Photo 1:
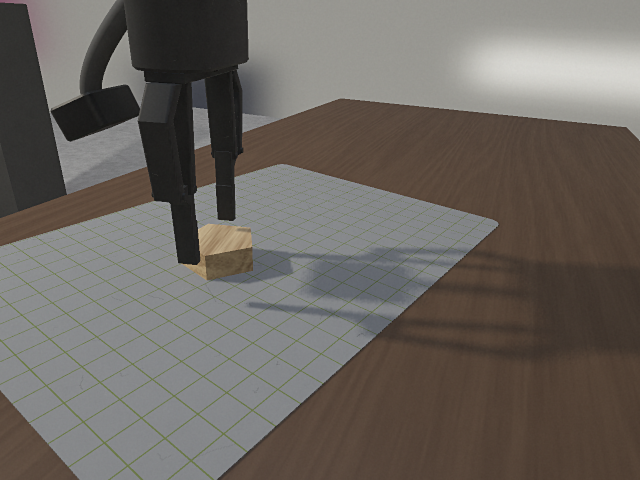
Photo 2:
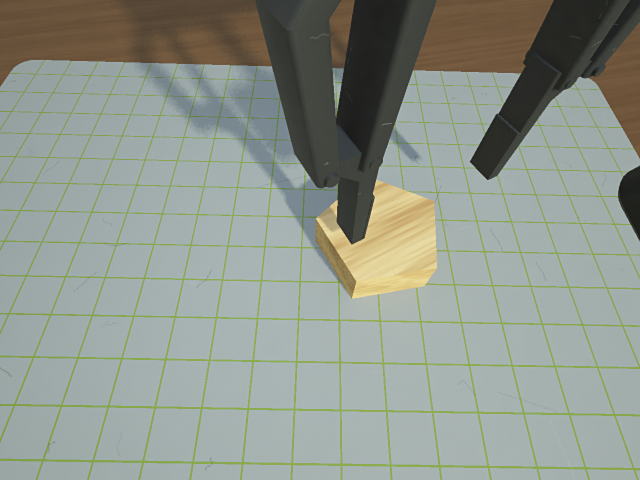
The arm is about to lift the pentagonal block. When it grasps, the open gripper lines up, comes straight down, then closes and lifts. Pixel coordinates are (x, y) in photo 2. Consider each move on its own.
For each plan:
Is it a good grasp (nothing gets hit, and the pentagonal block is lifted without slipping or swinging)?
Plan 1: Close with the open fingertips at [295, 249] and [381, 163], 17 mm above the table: Yes
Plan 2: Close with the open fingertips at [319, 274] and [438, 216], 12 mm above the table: Yes
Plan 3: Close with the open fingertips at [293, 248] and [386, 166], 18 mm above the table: Yes
